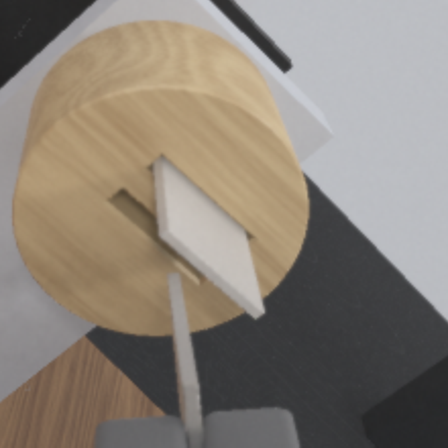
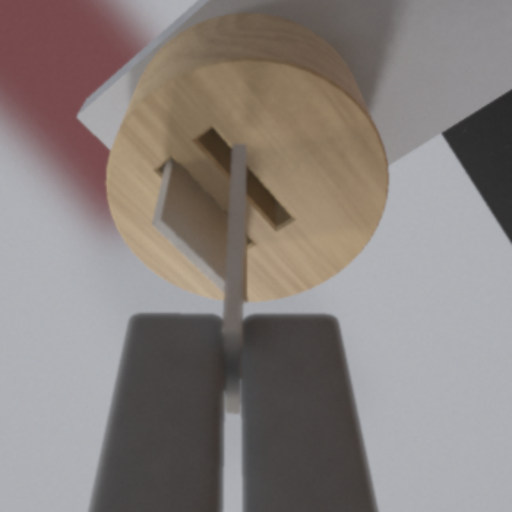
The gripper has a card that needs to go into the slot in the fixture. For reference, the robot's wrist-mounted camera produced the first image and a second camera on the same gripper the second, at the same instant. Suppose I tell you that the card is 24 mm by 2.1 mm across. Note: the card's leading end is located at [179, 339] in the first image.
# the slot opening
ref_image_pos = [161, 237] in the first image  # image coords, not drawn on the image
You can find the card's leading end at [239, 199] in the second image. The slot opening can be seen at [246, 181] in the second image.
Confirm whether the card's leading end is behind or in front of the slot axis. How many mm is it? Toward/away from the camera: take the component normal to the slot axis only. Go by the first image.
Behind, 7 mm

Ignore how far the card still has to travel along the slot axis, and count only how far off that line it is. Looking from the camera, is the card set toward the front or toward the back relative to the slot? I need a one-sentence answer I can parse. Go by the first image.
It is set toward the back.

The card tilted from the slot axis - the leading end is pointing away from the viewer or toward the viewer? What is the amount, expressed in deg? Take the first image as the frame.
Away, 15°

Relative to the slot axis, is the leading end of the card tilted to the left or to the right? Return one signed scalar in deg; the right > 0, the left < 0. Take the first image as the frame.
-1

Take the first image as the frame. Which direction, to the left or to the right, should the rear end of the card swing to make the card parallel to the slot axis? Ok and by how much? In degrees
Left, 1°

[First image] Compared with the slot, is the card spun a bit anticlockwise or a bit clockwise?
clockwise

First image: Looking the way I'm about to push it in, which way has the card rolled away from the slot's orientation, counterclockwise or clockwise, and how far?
Clockwise, 39°.
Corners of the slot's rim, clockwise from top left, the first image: [107, 202], [122, 190], [214, 270], [199, 282]
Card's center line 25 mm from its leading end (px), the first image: [193, 434]
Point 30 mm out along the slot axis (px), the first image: [172, 361]
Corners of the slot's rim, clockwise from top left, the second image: [196, 140], [212, 128], [292, 218], [276, 228]
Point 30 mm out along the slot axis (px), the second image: [247, 276]
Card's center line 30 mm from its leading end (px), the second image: [232, 363]
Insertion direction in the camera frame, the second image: [0.03, -0.59, 0.80]
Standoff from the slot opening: 18 mm
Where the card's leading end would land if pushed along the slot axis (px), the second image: [239, 148]
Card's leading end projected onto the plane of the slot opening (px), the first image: [172, 266]

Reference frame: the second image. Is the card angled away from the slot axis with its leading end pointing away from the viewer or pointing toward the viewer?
Toward

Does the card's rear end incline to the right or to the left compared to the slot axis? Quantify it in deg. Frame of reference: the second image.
Left, 2°

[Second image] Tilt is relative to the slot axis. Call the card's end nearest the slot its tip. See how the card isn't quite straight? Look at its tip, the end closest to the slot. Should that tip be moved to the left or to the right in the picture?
Left
